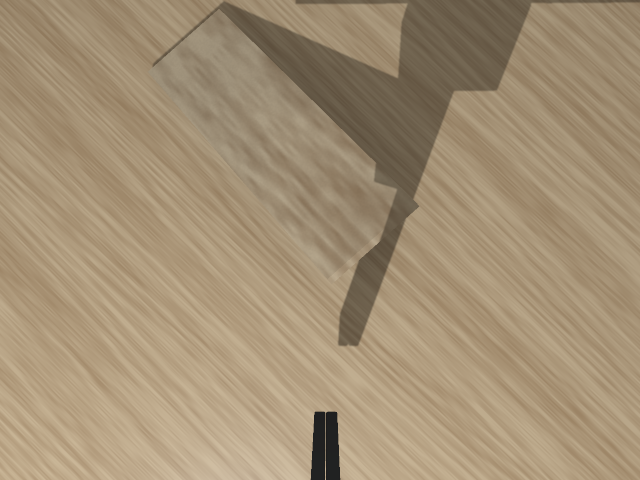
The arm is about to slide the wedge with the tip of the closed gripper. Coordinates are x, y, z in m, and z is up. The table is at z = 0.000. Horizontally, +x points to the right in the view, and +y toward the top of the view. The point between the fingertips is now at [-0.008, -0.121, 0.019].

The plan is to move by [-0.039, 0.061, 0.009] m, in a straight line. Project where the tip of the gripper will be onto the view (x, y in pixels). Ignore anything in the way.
[194, 229]

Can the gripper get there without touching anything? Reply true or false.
true
